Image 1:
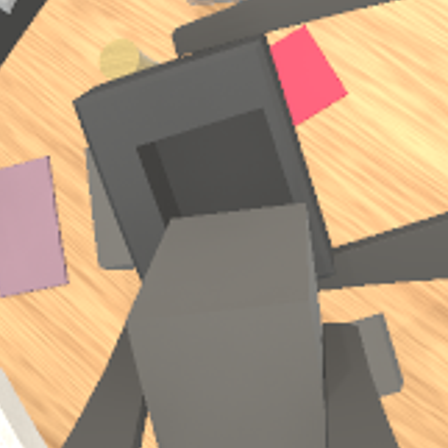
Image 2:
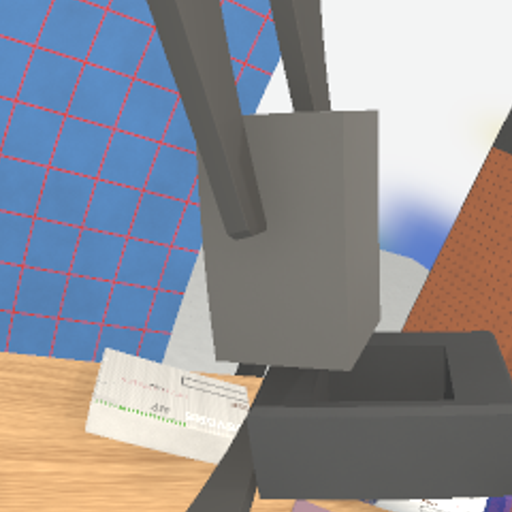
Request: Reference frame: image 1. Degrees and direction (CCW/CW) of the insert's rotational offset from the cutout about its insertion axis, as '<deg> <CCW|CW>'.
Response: 10 CW
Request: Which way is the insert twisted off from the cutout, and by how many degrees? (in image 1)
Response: Clockwise, 10°
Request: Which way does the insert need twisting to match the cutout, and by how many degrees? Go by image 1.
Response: Counterclockwise, 10°
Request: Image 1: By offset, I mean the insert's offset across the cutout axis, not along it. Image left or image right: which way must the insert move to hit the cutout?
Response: Image left
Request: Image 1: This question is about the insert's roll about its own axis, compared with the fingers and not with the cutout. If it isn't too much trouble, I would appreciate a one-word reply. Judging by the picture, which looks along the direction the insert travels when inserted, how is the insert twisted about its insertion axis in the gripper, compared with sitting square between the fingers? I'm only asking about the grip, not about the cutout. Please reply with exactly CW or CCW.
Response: CCW
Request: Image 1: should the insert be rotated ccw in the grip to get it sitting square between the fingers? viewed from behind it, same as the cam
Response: no
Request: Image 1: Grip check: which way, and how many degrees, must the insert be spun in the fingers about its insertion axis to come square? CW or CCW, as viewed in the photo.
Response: CW 8°
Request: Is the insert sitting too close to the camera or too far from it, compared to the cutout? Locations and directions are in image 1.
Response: Too far
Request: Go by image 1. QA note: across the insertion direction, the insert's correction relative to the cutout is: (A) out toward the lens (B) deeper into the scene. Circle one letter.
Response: A
